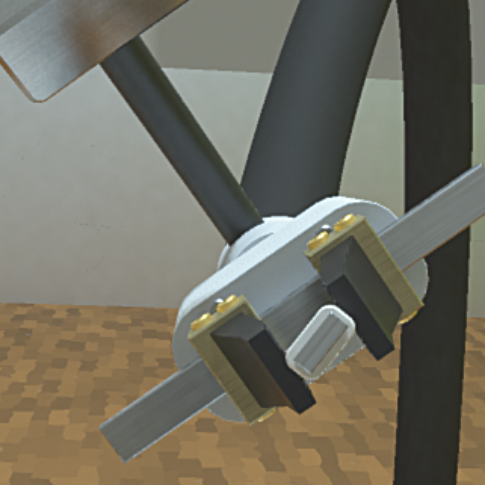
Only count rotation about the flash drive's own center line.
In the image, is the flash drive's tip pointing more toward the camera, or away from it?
toward

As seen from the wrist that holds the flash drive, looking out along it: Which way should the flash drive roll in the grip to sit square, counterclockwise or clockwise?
counterclockwise

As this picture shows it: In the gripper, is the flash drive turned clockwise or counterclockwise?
counterclockwise

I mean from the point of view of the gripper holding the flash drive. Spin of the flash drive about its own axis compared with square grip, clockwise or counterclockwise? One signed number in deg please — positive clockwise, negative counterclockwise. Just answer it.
17

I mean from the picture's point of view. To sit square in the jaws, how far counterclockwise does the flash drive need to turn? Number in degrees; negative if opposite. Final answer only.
-17
